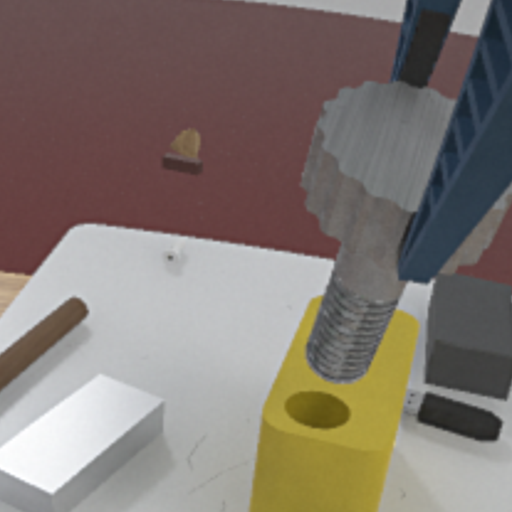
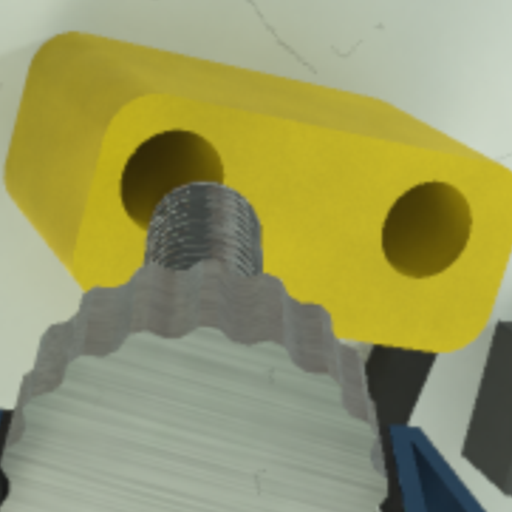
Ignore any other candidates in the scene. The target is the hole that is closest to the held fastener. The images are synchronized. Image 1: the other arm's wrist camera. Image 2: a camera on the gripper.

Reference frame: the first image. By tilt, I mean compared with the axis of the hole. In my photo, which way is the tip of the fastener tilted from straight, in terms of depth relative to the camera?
Away from the camera
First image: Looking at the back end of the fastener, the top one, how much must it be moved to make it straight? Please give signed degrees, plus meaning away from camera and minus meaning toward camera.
+20°
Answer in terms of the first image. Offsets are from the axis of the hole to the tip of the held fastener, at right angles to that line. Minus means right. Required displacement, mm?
3 mm
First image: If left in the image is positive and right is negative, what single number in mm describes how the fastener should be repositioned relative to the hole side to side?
+3 mm
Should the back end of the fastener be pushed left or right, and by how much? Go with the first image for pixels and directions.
Left, 7°
